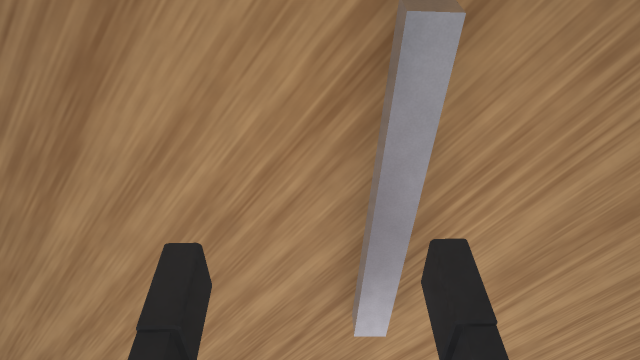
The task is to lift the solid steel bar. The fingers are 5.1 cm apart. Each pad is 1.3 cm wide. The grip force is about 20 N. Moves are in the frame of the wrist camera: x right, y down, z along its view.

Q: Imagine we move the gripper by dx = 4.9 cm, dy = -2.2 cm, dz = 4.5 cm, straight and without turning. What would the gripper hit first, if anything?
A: Nothing
